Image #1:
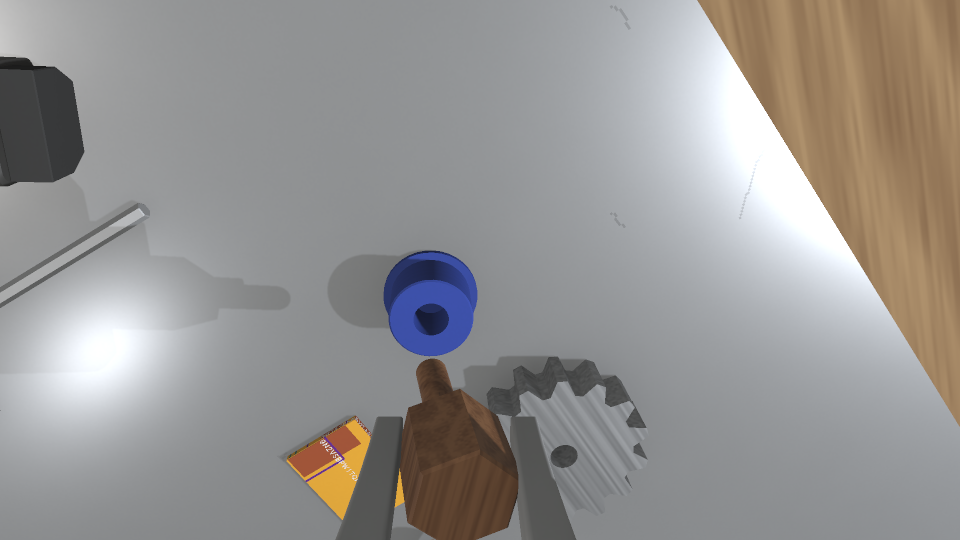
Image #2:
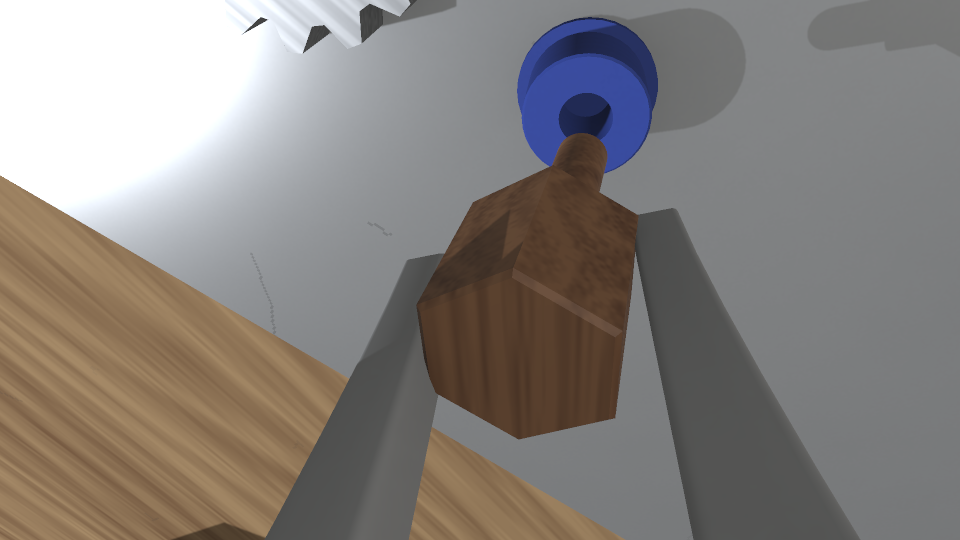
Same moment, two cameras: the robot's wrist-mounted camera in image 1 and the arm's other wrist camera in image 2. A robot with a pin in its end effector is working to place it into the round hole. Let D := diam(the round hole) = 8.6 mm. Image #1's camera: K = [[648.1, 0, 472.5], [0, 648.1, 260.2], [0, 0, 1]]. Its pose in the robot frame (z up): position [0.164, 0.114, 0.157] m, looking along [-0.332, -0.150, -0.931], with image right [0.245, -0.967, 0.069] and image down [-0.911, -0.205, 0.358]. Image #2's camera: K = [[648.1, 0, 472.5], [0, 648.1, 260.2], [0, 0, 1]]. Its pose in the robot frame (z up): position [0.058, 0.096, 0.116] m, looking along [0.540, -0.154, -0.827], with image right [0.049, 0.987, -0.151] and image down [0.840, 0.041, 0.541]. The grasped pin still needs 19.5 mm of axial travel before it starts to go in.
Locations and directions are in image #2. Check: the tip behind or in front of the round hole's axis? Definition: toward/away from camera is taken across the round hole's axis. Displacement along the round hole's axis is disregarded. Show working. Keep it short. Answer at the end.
Image #2: tip at (583, 153), round hole at (585, 119)
Image #1: tip at (430, 370), round hole at (431, 319)
Let g be the gap along the axis, d the offset away from image #2's camera, and s the offset to the right in image #2
s ≈ -0.3 mm
In image #2 it looks 4.5 mm out along the axis: 0.35 g + 0.94 d = 4.5
In image #1 it looks 10.8 mm out along the axis: 0.44 g - 0.88 d - 0.2 s = 10.8
Solving: g = 19.5 mm, d = -2.5 mm
Answer: In front
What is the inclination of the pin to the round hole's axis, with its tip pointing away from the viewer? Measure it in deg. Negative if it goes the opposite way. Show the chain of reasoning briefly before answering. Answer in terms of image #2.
Tip at (583, 153)
30 mm back along its center line: (540, 286)
If it were straight, that would be at (579, 281)
The difference has a component of 7.6 px away from the viewer
At about 8.55 px/mm, that's 7.6 / 8.55 = 0.9 mm
Its tail end leans asin(0.9 / 30) = 2° that way, so its tip points toward the viewer
Answer: -2
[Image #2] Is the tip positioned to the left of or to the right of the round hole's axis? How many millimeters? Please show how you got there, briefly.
Tip at (583, 153), round hole at (585, 119)
Gap along the axis ≈ 19.5 mm
Pushed straight in, it lands at (584, 103)
Its miss has a component of 1.6 px to the left
Scale that way ≈ 6.37 px/mm
Offset = 1.6 / 6.37 = 0.3 mm
Answer: 0.3 mm left
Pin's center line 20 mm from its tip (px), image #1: (445, 423)
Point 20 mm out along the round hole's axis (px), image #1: (431, 361)
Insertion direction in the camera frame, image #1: [-0.07, -0.36, 0.93]
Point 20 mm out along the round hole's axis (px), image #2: (584, 172)
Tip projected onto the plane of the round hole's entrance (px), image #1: (430, 328)
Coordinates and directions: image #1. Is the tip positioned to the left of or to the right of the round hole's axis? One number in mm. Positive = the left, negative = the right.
0.3
